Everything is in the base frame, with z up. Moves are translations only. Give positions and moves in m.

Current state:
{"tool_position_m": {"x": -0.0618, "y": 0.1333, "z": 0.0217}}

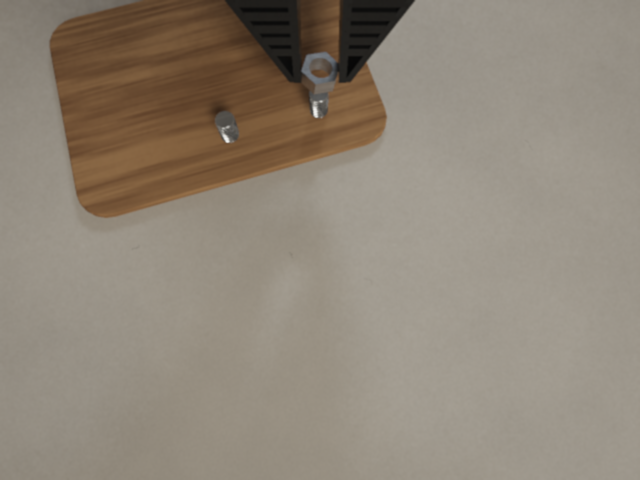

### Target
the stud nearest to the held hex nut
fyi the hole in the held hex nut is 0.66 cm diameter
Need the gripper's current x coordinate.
-0.0618
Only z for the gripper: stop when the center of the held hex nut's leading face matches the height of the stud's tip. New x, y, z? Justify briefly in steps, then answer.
Now at {"x": -0.0618, "y": 0.1333, "z": 0.0217}
Move by {"x": 0.0000, "y": 0.0000, "z": -0.0075}
x: -0.0618 + 0.0000 = -0.0618
y: 0.1333 + 0.0000 = 0.1333
z: 0.0217 - 0.0075 = 0.0142
Final answer: {"x": -0.0618, "y": 0.1333, "z": 0.0142}
